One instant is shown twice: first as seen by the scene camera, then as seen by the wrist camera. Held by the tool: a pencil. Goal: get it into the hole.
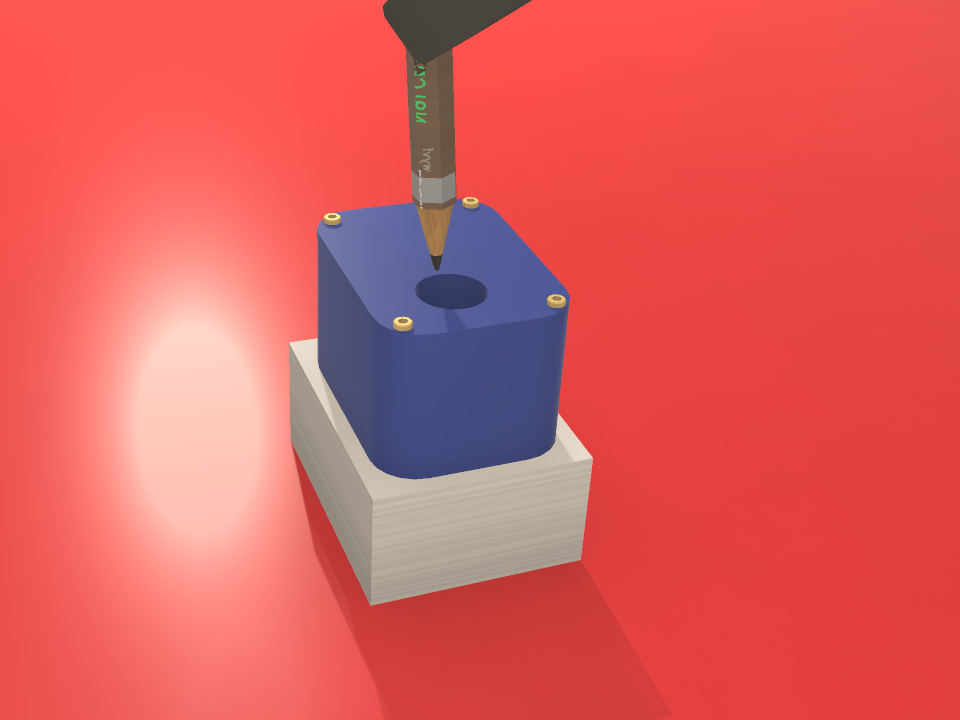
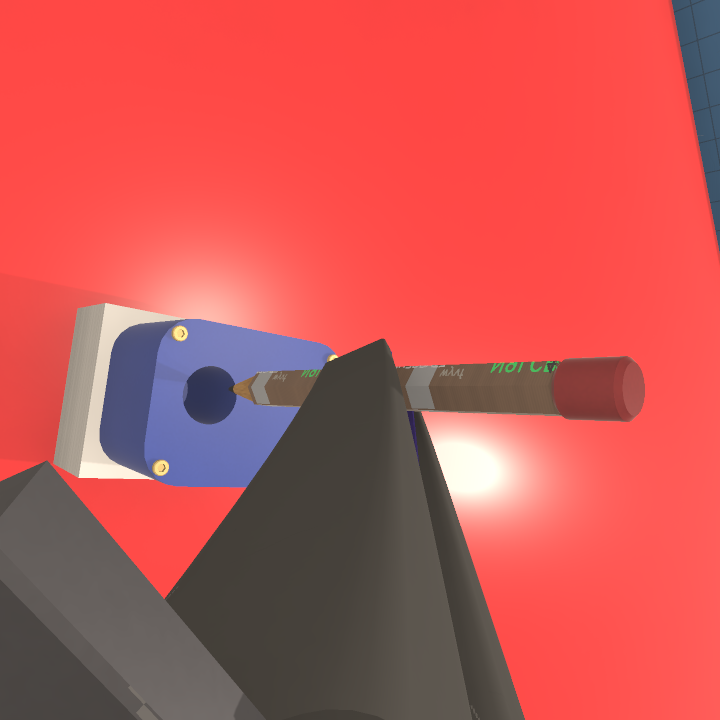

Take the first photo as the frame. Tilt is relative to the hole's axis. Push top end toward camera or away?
toward
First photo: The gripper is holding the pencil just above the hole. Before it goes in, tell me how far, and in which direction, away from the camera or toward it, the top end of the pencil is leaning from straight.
2 degrees, away from the camera
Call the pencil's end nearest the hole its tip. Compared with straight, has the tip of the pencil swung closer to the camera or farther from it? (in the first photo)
closer
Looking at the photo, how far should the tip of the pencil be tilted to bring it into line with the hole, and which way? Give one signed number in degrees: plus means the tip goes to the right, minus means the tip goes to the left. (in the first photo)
-4°
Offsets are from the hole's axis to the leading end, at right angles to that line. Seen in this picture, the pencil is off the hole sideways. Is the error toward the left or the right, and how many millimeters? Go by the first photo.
Toward the left, 3.8 mm
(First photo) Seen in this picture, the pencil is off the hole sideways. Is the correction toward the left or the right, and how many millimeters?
Toward the right, 3.8 mm
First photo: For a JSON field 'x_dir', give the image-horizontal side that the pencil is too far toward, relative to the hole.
left
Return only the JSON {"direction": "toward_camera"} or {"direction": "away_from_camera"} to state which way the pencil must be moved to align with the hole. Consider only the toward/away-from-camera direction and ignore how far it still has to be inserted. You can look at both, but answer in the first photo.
{"direction": "toward_camera"}
